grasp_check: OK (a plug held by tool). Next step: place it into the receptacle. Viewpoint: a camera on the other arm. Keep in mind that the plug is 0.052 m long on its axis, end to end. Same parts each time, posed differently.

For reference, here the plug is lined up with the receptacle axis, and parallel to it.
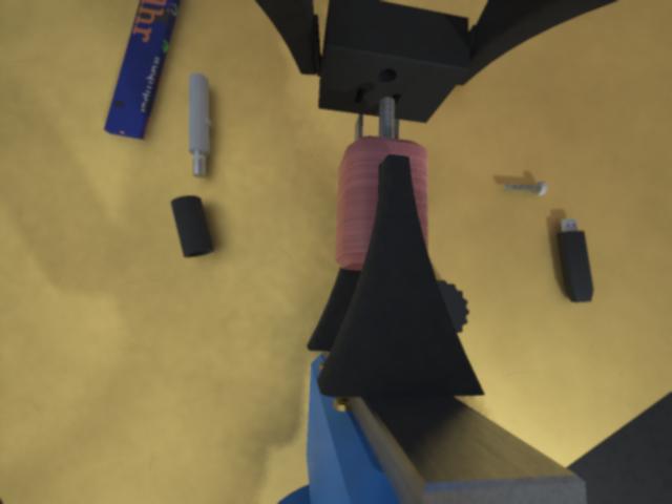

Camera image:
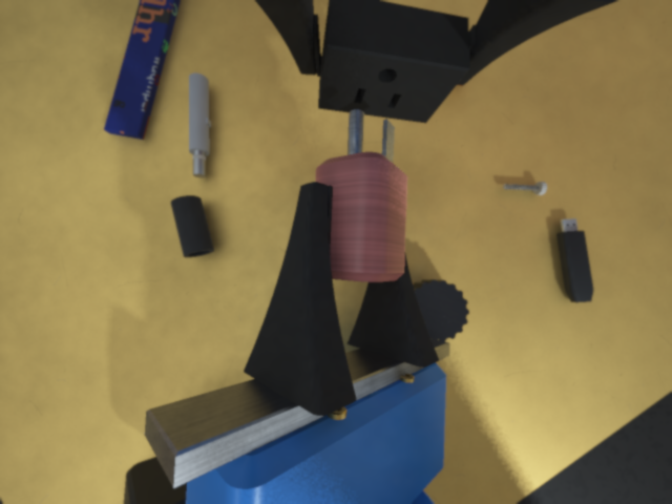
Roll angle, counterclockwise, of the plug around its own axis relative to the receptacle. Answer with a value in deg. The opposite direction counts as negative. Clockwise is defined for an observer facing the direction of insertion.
41
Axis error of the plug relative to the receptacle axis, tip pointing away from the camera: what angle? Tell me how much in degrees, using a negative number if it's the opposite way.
-6
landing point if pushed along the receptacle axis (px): (366, 86)
